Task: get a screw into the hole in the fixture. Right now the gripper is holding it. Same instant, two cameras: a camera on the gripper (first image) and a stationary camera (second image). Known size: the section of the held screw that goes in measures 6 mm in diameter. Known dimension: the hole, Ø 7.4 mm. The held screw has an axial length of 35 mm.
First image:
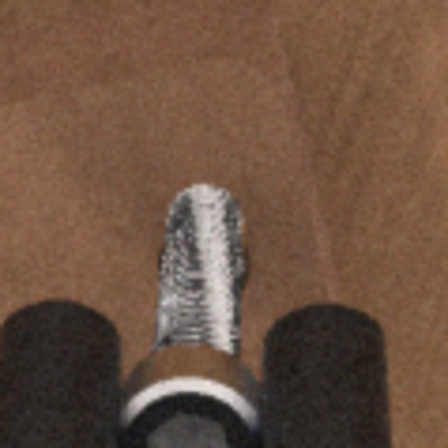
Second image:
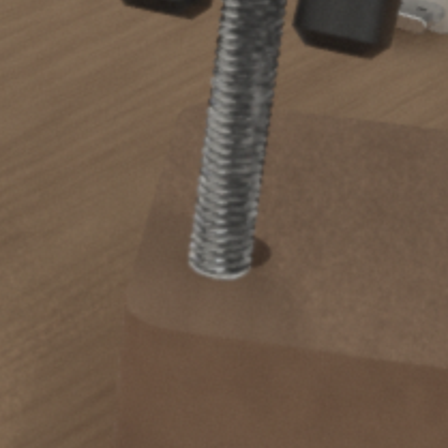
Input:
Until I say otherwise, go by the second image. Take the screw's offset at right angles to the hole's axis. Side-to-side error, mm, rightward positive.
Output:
-1.3 mm
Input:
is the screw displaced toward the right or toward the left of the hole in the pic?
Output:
toward the left
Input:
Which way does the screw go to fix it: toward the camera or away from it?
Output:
Away from the camera, 4.0 mm.
